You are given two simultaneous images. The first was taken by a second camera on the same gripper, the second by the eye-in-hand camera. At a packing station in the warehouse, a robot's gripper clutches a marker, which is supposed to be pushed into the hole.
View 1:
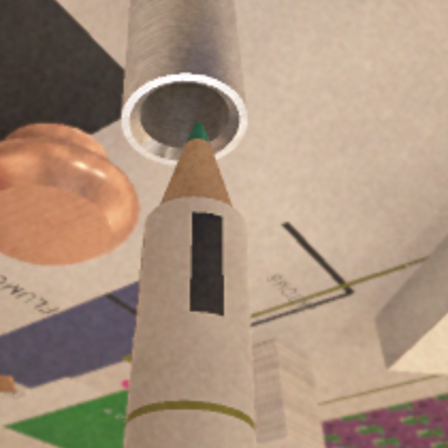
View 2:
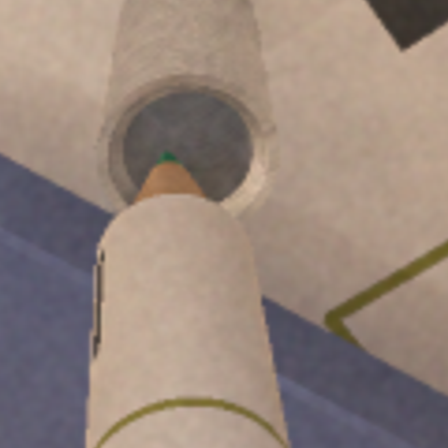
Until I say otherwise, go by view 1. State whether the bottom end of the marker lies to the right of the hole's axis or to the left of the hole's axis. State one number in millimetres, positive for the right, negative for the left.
2.8
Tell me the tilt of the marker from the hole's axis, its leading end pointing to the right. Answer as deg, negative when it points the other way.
3
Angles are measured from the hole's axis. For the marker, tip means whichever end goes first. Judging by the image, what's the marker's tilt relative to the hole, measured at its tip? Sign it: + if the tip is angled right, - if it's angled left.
3°
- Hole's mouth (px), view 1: [184, 123]
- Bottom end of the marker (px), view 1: [198, 125]
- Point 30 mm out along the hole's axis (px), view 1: [186, 245]
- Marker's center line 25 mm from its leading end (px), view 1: [195, 224]
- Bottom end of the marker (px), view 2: [167, 157]
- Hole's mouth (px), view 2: [187, 158]
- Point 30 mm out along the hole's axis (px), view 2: [188, 282]
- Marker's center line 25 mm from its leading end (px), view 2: [174, 257]
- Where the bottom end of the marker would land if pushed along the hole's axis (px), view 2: [167, 156]
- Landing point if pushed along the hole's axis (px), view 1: [198, 124]
